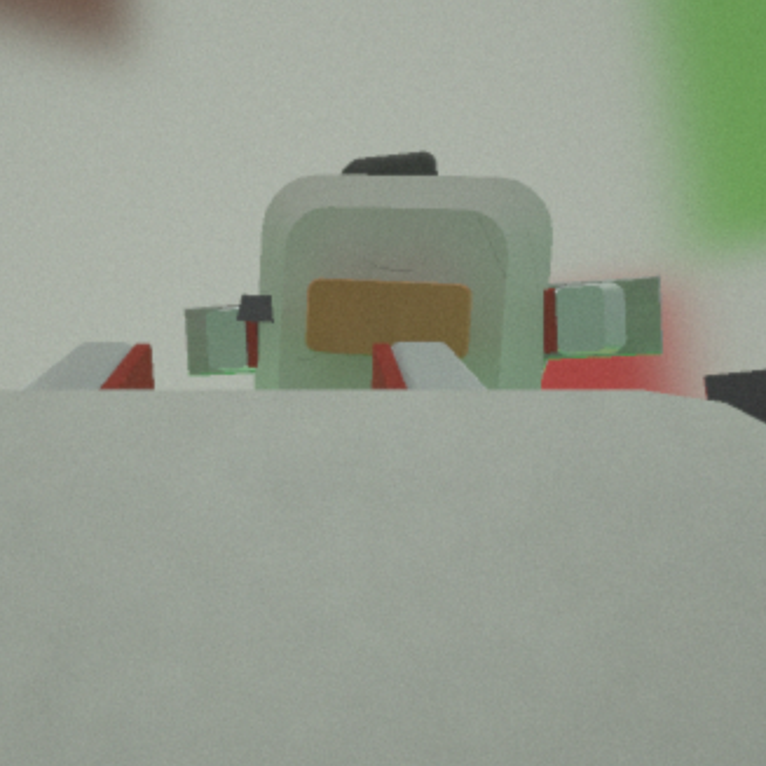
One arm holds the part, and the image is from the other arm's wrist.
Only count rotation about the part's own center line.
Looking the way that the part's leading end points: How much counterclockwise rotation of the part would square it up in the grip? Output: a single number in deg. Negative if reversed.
-6
